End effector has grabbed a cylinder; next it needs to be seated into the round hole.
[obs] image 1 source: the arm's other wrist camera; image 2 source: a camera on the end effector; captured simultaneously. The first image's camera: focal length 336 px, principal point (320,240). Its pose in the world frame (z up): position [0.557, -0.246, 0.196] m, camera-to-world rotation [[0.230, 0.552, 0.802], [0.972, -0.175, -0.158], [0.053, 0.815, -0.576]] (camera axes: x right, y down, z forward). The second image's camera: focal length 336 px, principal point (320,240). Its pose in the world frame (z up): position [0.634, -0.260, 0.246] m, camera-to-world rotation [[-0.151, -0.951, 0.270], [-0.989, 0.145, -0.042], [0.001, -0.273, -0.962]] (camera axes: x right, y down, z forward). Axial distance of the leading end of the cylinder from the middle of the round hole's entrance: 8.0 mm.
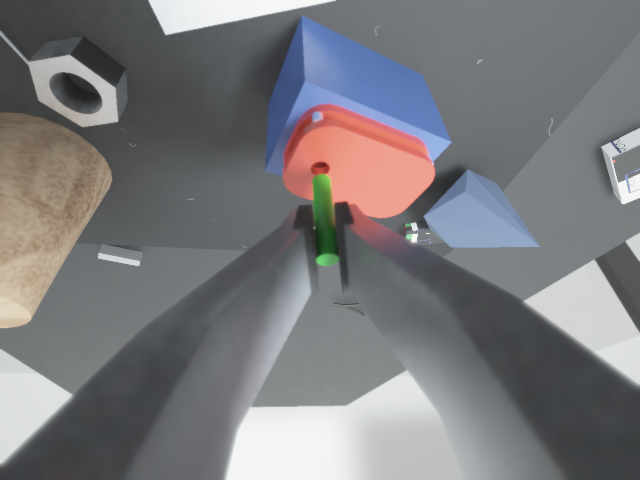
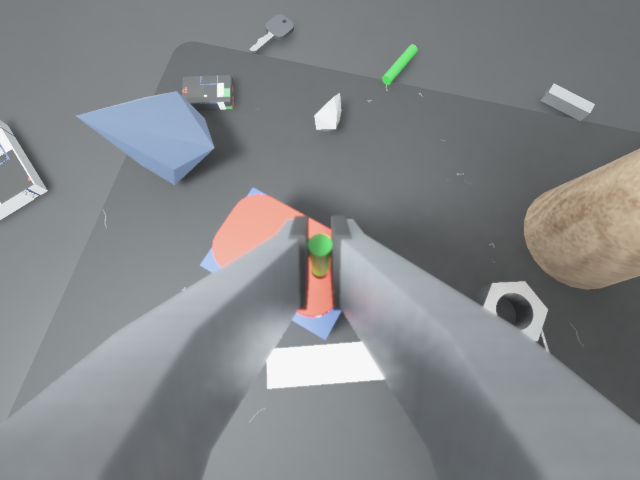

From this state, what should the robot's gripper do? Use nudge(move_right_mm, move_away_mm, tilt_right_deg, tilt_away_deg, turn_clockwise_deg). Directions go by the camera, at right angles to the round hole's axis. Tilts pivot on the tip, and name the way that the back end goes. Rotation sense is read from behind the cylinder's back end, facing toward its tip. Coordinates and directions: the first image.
nudge(-0.1, 0.0, 0, 0, 0)
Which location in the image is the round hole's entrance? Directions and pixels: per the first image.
(320,168)
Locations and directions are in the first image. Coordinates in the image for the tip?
(321,181)
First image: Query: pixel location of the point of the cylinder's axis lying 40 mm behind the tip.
(327,255)
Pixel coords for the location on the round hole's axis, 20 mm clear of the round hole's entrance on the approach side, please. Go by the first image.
(322,200)
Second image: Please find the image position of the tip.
(319,267)
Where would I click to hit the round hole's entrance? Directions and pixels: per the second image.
(320,270)
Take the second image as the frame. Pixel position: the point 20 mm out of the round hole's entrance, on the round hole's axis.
(320,262)
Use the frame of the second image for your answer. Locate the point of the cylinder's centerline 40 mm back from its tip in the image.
(319,245)
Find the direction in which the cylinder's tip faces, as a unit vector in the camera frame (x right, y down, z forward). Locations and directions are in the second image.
[0.00, 0.27, 0.96]
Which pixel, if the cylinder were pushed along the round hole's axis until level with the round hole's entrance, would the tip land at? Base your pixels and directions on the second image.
(319,270)
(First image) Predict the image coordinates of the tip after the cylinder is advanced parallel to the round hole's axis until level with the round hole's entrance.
(320,168)
